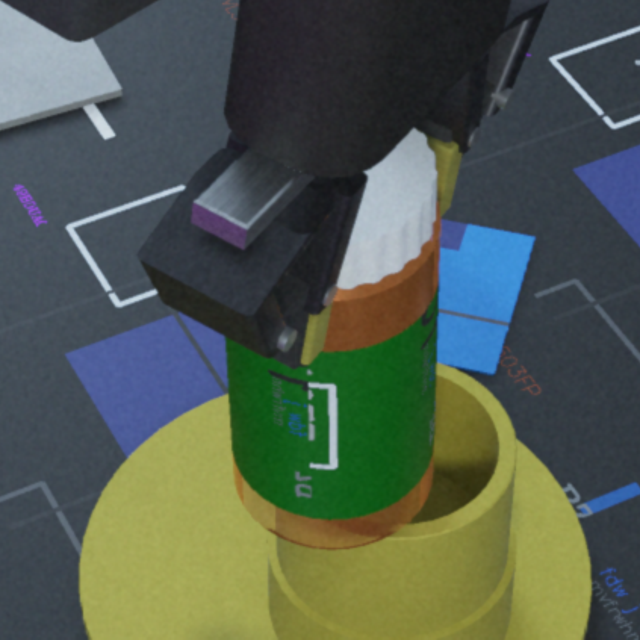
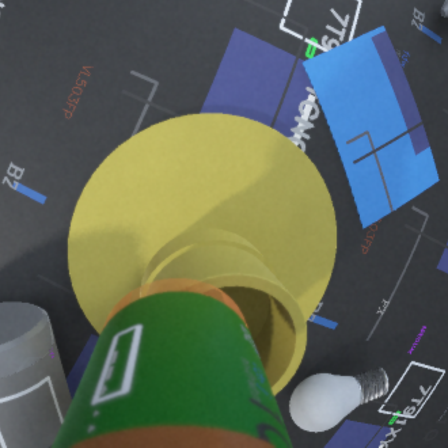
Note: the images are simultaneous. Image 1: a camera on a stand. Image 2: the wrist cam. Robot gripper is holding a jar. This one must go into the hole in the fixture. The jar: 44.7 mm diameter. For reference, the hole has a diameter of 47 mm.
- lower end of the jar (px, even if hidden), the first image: x=332, y=474
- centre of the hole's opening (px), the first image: x=395, y=443
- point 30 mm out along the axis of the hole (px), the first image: x=399, y=353
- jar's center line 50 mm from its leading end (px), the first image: x=330, y=326
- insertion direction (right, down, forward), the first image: [0.02, 0.73, 0.69]
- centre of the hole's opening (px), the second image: x=225, y=353
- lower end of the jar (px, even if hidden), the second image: x=174, y=341
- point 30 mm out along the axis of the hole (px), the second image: x=242, y=407
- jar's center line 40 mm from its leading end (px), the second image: x=172, y=422
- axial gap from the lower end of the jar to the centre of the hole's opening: 0.9 mm
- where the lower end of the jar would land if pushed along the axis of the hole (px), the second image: x=174, y=340
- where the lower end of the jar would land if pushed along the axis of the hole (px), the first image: x=332, y=476
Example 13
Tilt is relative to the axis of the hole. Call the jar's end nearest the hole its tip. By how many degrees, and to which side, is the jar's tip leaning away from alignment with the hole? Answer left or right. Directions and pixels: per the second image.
2 degrees, right
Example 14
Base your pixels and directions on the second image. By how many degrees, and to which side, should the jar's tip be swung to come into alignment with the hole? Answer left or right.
2 degrees, left
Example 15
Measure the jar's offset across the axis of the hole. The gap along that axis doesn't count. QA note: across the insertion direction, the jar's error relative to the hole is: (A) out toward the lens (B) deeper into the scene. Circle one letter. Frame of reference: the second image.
A
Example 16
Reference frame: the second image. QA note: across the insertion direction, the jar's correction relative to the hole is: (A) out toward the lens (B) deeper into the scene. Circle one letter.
B
